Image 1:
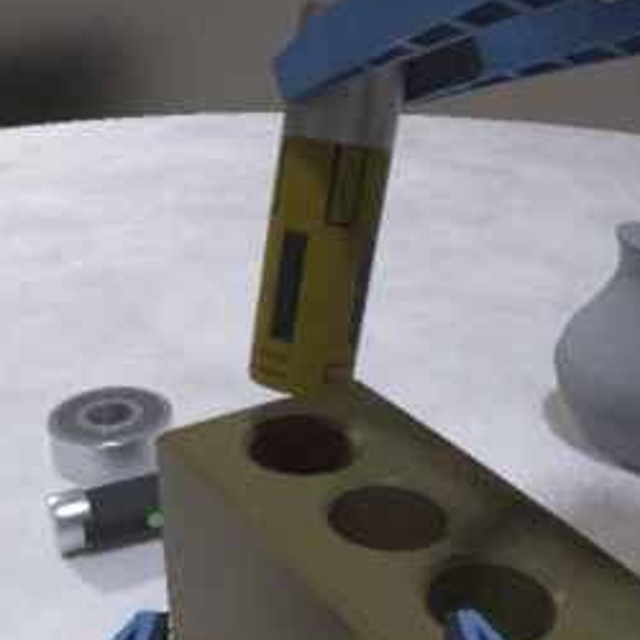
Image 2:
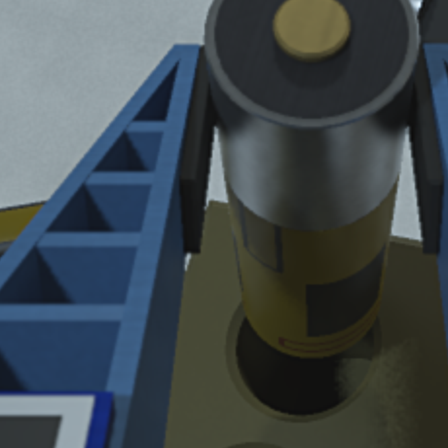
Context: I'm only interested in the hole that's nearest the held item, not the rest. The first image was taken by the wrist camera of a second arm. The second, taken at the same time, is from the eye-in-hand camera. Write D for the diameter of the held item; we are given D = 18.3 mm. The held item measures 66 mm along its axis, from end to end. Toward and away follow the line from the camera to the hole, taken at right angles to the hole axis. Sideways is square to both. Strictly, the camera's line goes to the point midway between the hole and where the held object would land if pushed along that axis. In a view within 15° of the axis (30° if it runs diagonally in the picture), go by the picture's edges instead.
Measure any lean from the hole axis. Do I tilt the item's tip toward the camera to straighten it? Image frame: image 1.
No.
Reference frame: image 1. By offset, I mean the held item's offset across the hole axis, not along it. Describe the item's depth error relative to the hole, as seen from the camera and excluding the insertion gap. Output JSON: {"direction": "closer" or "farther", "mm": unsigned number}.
{"direction": "farther", "mm": 4.9}
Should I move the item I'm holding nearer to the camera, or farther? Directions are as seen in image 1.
I should move it nearer.
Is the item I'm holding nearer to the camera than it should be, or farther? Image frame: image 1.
It's farther than it should be.
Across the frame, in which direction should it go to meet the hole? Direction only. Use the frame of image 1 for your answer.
right
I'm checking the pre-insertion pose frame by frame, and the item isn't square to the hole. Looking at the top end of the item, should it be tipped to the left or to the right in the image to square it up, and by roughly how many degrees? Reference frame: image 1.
To the left, about 6.9°
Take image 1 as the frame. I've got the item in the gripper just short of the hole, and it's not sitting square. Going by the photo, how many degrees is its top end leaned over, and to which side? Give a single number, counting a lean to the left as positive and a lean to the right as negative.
-6.9°
